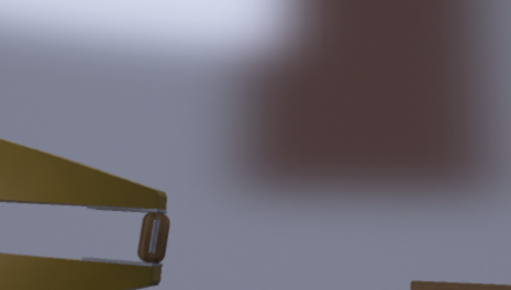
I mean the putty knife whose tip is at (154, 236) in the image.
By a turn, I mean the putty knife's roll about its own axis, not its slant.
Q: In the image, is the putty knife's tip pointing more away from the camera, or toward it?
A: Toward
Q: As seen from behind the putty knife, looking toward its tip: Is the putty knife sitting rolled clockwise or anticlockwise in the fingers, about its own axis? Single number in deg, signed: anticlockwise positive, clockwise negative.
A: 4.5
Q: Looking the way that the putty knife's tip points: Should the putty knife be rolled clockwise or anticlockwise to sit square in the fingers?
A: Clockwise
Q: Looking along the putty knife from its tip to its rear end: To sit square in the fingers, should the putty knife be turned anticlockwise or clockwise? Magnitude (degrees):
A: 4.5° anticlockwise
